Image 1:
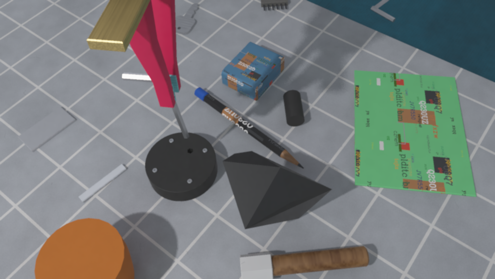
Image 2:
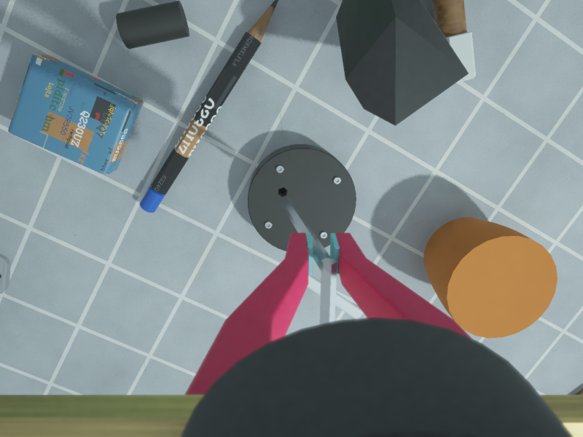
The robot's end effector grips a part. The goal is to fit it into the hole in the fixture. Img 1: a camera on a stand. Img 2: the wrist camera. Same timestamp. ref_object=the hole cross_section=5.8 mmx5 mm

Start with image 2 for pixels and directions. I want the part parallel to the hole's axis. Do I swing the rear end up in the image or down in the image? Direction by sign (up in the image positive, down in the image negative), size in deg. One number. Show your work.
Tip at [286, 202]
50 mm back along its center line: [308, 236]
If it were straight, that would be at [292, 235]
The difference has a component of 1.9 px down in the image
At about 2.36 px/mm, that's 1.9 / 2.36 = 0.8 mm
Its rear end leans asin(0.8 / 50) = 1° that way, so its tip points up in the image
Answer: 1
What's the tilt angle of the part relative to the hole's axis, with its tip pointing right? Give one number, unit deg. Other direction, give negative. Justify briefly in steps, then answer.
Tip at [286, 202]
50 mm back along its center line: [308, 236]
If it were straight, that would be at [292, 235]
The difference has a component of 15.4 px right
At about 2.5 px/mm, that's 15.4 / 2.5 = 6.2 mm
Its rear end leans asin(6.2 / 50) = 7° that way, so its tip points left
Answer: -7
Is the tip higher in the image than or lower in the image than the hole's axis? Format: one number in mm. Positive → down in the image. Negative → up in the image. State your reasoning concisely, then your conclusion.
Tip at [286, 202], hole at [282, 192]
Gap along the axis ≈ 23.1 mm
Pushed straight in, it lands at [283, 191]
Its miss has a component of 0.5 px up in the image
Scale that way ≈ 1.74 px/mm
Offset = 0.5 / 1.74 = 0.3 mm
Answer: -0.3
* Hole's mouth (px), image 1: [190, 150]
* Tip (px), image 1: [186, 136]
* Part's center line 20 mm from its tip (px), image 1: [181, 124]
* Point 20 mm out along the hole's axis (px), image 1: [186, 137]
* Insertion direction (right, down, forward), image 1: [0.04, 0.57, 0.82]
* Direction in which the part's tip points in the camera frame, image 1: [0.07, 0.47, 0.88]
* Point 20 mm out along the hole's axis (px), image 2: [284, 201]
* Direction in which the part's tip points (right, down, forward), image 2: [-0.19, -0.31, 0.93]
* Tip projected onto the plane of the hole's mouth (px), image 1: [190, 151]
